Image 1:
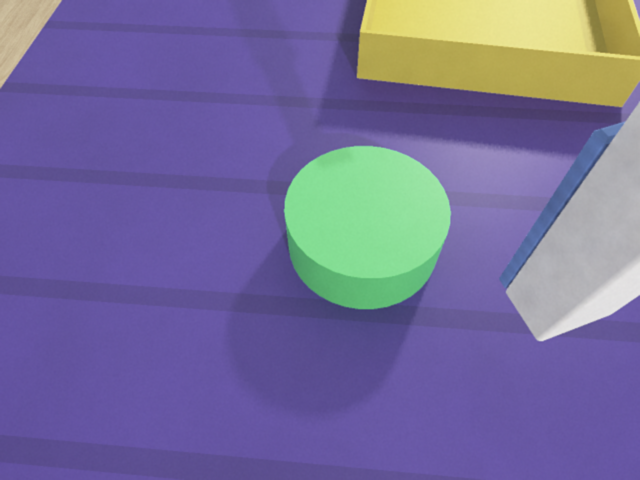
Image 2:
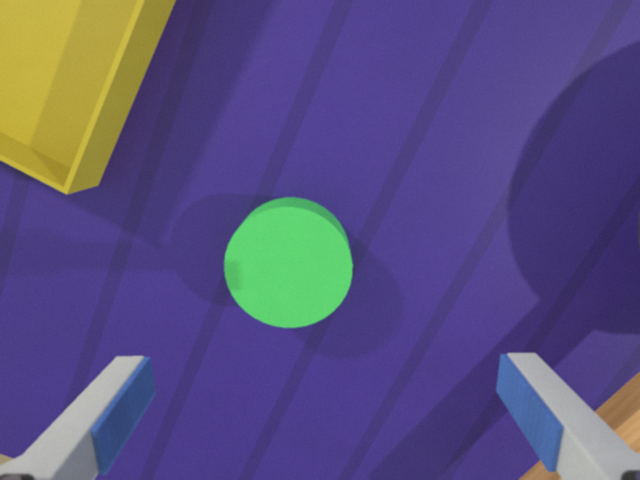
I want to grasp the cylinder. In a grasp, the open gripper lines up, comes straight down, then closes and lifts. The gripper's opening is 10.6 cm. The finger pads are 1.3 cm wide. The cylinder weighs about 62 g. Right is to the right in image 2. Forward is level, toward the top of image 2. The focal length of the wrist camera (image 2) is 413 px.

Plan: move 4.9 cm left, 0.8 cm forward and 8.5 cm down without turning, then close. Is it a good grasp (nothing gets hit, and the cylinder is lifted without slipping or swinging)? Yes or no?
No

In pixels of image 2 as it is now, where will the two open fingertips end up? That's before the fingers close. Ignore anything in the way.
[120, 261] and [332, 259]

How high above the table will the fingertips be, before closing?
1.2 cm

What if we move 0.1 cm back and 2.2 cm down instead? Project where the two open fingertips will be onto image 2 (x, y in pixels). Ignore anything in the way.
[179, 341] and [473, 338]

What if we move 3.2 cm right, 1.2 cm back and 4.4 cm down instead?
[274, 338] and [527, 336]

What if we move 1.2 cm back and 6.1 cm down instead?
[208, 319] and [440, 317]
